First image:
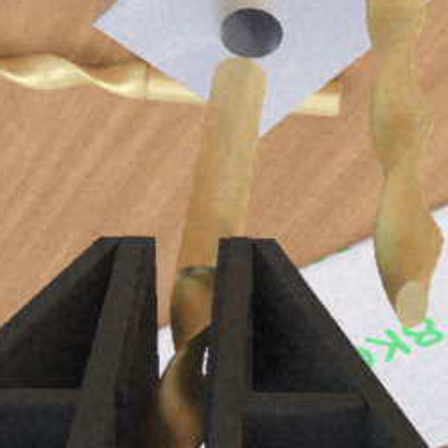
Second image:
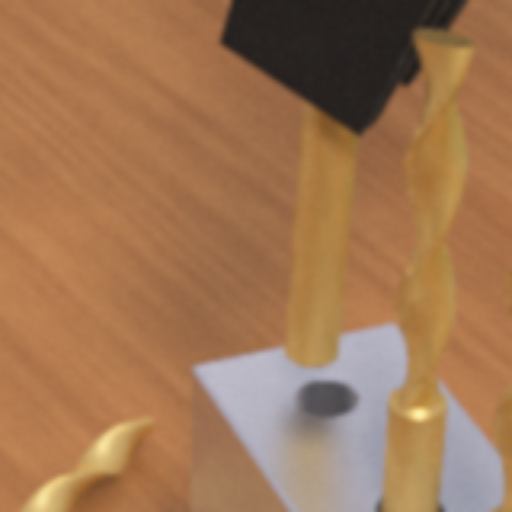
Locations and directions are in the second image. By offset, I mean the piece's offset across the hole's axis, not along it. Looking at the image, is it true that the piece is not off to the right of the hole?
Yes
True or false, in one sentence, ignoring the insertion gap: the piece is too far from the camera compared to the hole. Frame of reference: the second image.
True, it is too far from the camera.
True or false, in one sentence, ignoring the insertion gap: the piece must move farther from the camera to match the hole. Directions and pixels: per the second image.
False, it must not move farther from the camera.
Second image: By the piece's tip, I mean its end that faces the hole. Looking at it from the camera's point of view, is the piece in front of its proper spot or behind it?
behind
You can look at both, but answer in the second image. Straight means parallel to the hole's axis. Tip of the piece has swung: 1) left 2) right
1
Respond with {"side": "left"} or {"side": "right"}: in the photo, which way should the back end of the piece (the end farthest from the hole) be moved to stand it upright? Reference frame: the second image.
{"side": "left"}
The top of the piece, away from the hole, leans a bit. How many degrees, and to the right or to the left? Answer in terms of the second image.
2° to the right
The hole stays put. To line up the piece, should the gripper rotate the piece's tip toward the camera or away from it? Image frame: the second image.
Rotate the tip 5° away from the camera.
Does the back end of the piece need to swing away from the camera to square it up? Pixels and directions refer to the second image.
No
